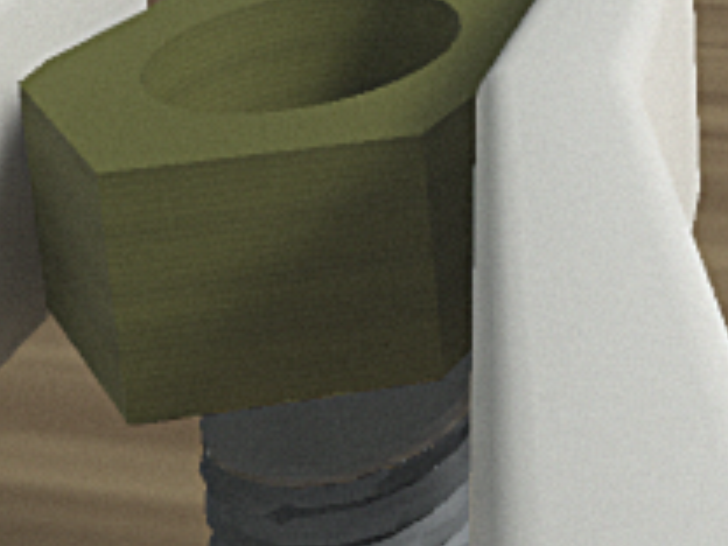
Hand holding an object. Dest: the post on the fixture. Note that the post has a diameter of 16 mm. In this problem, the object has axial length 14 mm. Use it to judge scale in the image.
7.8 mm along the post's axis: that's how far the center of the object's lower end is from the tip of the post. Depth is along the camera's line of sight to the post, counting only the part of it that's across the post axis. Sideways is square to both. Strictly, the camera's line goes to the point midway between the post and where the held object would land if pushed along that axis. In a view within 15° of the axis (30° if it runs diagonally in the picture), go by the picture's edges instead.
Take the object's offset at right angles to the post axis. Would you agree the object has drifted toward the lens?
Yes
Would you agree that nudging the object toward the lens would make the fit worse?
Yes
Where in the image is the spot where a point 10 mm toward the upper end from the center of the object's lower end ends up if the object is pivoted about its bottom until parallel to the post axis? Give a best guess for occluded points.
(316, 105)
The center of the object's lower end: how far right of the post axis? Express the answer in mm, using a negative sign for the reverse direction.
-0.4
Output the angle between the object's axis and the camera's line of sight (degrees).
62°
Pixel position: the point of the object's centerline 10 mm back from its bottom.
(311, 106)
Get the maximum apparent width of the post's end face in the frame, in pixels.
273 px
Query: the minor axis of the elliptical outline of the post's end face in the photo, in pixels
139 px
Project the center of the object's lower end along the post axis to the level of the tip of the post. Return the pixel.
(337, 393)
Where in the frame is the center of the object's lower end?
(328, 270)
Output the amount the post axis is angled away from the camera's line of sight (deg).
58°
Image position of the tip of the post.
(344, 384)
